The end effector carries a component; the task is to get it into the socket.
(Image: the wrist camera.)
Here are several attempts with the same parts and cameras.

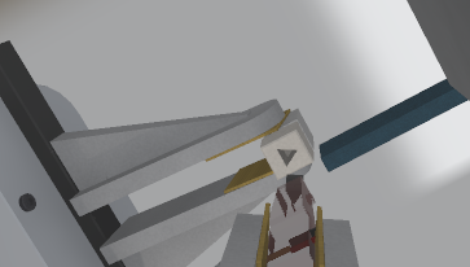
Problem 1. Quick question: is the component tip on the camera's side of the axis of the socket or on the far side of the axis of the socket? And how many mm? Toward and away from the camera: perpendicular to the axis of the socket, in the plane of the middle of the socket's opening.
3.5 mm to the far side
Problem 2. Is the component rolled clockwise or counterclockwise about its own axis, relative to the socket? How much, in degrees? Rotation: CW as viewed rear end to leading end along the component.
0.5 degrees clockwise
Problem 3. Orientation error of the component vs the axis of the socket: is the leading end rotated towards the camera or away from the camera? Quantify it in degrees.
0.0 degrees
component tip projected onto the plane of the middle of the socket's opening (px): (295, 170)
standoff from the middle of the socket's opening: 6.4 mm

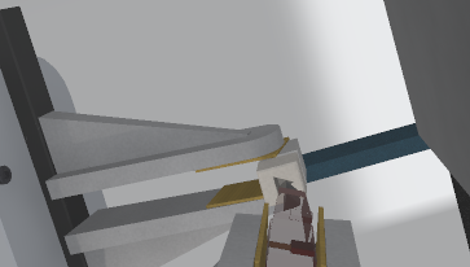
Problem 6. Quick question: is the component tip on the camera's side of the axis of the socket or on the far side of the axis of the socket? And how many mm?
0.1 mm to the far side
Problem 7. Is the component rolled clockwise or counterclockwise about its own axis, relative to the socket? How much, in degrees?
25.7 degrees clockwise
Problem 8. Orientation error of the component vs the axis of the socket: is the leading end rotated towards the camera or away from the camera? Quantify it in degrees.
2.6 degrees away
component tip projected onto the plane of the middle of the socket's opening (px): (290, 185)
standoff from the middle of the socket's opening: 2.8 mm

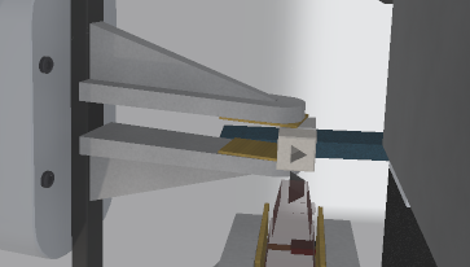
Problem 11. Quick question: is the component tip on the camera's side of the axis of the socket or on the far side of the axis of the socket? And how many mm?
0.0 mm
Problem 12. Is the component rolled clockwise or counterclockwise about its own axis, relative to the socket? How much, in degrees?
0.0 degrees
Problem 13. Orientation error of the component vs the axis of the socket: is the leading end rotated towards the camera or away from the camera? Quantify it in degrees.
0.0 degrees
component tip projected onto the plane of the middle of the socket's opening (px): (296, 154)
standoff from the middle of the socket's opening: 18.8 mm

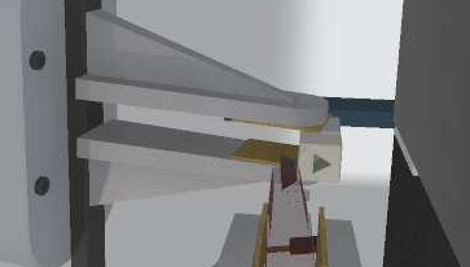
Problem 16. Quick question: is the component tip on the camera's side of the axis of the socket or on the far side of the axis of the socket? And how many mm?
0.4 mm to the camera's side
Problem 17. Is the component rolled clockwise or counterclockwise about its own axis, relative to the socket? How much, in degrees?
7.1 degrees counterclockwise
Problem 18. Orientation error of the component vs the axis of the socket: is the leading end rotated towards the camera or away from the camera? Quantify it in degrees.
4.2 degrees towards
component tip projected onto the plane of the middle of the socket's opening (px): (285, 160)
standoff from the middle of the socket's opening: 0.3 mm

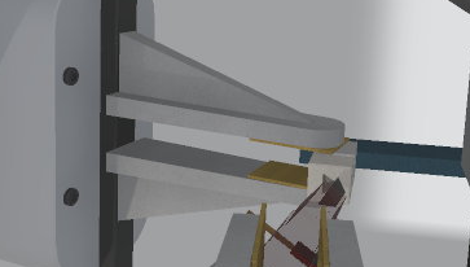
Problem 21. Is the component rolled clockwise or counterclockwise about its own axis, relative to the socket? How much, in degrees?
30.0 degrees clockwise
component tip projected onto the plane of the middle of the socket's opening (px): (337, 185)
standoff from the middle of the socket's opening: 0.4 mm

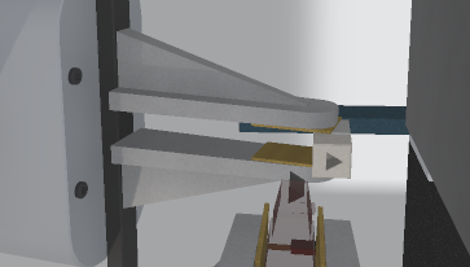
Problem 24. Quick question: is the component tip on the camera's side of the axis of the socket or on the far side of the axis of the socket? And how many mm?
1.4 mm to the camera's side
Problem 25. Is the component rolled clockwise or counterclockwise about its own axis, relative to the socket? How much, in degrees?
2.0 degrees clockwise
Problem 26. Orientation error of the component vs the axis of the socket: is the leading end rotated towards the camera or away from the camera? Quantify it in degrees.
2.2 degrees away
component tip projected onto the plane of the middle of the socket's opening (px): (297, 155)
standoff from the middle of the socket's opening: 16.2 mm

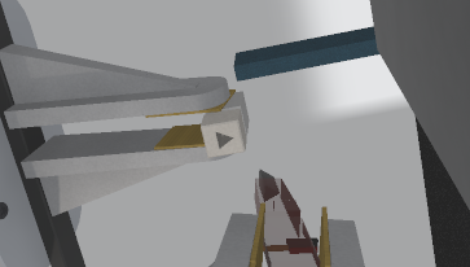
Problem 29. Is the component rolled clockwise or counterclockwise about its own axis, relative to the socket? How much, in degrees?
13.2 degrees clockwise
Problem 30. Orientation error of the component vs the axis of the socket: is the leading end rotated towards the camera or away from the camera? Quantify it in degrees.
7.8 degrees away
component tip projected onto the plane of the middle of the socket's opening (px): (265, 141)
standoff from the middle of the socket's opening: 19.6 mm

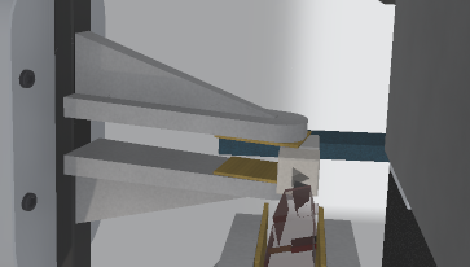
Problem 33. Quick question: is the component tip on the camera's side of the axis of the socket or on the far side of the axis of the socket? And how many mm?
0.8 mm to the far side
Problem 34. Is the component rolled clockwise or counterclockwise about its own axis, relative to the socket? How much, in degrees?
14.1 degrees counterclockwise
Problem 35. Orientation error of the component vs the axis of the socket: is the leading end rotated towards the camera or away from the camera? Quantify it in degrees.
3.1 degrees away
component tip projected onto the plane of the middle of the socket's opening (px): (301, 180)
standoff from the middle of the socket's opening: 4.4 mm
